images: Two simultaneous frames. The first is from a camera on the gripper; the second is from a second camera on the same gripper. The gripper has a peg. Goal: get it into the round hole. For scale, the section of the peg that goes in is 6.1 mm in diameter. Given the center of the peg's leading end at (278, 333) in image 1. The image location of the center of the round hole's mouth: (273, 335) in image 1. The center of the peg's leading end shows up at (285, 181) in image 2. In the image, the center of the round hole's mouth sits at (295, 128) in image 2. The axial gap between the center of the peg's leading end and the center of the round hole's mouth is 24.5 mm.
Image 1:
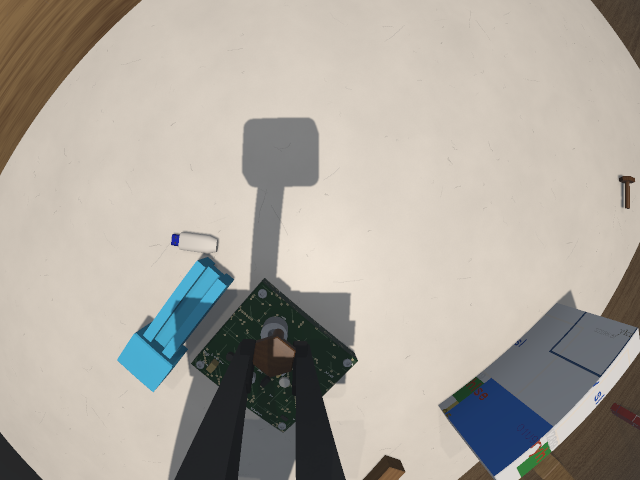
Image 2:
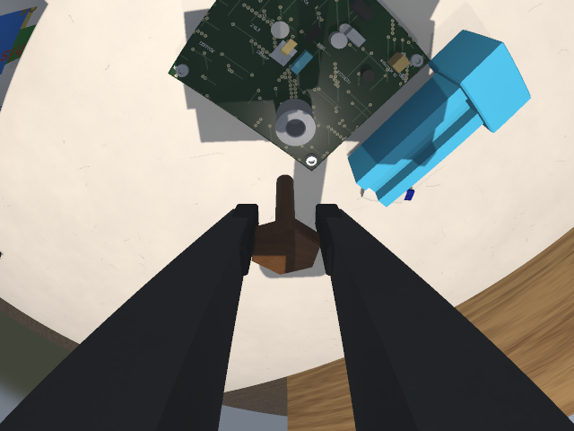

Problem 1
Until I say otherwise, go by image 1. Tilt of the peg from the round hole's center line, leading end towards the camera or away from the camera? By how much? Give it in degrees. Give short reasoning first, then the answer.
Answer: If it were straight, the peg would be seen about 19° from end-on
It's seen about 19° from end-on
Its back end leans 19 - 19 = 0°
So: 0°
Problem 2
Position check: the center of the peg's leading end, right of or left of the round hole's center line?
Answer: right
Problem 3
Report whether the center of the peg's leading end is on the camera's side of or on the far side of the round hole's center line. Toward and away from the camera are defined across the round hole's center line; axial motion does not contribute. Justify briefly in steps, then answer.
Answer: Image 1: leading end at (278, 333), round hole at (273, 335)
Image 2: leading end at (285, 181), round hole at (295, 128)
Let g be the gap along the axis, d the offset away from image 1's camera, and s the offset to the right in image 1
s ≈ 2.4 mm
In image 1 it looks -1.4 mm out along the axis: 0.34 g + 0.94 d - 0.02 s = -1.4
In image 2 it looks 18.6 mm out along the axis: 0.41 g - 0.88 d - 0.24 s = 18.6
Solving: g = 24.6 mm, d = -10.3 mm
So: camera's side
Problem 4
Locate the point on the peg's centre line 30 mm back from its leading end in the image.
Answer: (274, 354)
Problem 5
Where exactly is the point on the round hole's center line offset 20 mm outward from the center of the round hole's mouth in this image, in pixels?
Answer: (271, 347)
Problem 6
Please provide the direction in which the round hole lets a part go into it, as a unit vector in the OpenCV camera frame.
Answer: [-0.06, -0.04, 1.00]
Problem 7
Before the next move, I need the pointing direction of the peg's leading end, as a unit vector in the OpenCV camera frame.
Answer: [-0.06, -0.03, 1.00]
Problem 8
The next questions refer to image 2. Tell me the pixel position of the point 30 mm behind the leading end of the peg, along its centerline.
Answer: (285, 244)
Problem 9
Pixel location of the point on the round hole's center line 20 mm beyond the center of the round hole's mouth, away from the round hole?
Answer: (297, 151)
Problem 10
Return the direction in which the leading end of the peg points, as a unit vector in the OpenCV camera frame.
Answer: [-0.01, -0.67, 0.74]
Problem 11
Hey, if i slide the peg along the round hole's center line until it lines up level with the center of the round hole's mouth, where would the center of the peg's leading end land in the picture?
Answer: (285, 148)
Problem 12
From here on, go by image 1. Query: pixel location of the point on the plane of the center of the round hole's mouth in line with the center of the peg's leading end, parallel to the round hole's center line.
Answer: (281, 320)
